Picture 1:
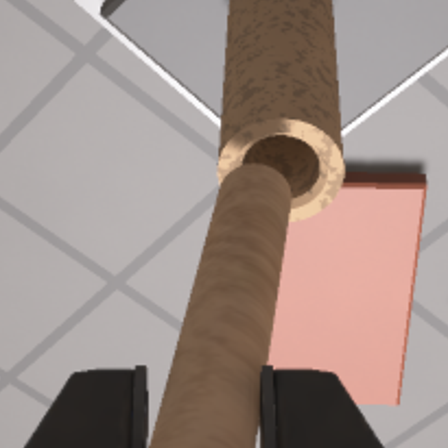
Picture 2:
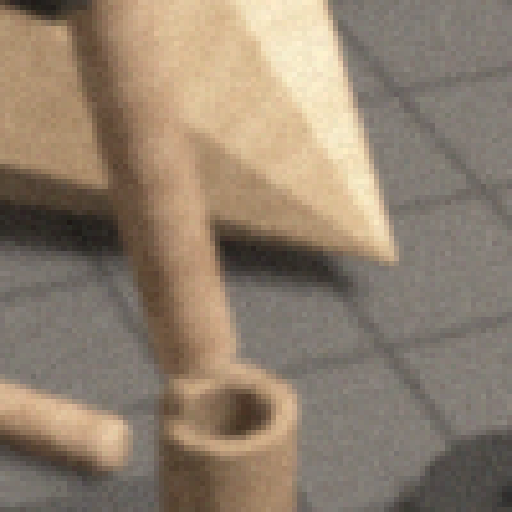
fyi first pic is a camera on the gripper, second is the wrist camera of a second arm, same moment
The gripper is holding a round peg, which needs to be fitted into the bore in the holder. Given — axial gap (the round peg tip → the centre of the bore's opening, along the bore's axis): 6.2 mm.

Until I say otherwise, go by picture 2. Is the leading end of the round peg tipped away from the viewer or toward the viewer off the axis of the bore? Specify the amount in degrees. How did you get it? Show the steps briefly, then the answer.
If it were straight, the round peg would be seen about 53° from end-on
It's seen about 55° from end-on
Its tail end leans 55 - 53 = 2° away from the viewer, so its leading end points toward the viewer
=> Toward, 2 degrees

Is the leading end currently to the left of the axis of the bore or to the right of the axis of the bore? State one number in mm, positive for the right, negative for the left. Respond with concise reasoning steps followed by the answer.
Leading end at (199, 364), bore at (226, 407)
Gap along the axis ≈ 6.2 mm
Pushed straight in, it lands at (199, 417)
Its miss has a component of 27.5 px to the left
Scale that way ≈ 10.39 px/mm
Offset = 27.5 / 10.39 = 2.6 mm
=> -2.6

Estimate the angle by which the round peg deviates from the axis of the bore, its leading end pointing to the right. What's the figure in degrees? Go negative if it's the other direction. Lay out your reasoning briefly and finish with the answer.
Leading end at (199, 364)
30 mm back along its center line: (124, 69)
If it were straight, that would be at (197, 66)
The difference has a component of 73.5 px to the left
At about 12.09 px/mm, that's 73.5 / 12.09 = 6.1 mm
Its tail end leans asin(6.1 / 30) = 12° that way, so its leading end points to the right
=> 12

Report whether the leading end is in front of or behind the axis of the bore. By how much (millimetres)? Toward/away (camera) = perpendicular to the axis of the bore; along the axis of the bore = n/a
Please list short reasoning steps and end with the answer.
Picture 2: leading end at (199, 364), bore at (226, 407)
Picture 1: leading end at (256, 192), bore at (280, 172)
Let g be the gap along the axis, d the offset away from picture 2's camera, and s the offset to the right in picture 2
s ≈ -2.6 mm
In picture 2 it looks 3.9 mm out along the axis: 0.79 g + 0.61 d + 0.01 s = 3.9
In picture 1 it looks -2.6 mm across the axis (right is positive): 0.91 d + 0.41 s = -2.6
Solving: g = 6.3 mm, d = -1.7 mm
=> In front, 1.7 mm
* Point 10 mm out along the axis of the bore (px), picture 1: (280, 227)
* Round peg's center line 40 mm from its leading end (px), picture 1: (211, 405)
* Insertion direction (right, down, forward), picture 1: [0.05, -0.63, 0.78]
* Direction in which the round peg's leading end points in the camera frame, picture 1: [0.12, -0.47, 0.87]
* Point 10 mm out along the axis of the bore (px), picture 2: (227, 320)
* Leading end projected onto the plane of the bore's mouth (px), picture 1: (256, 159)
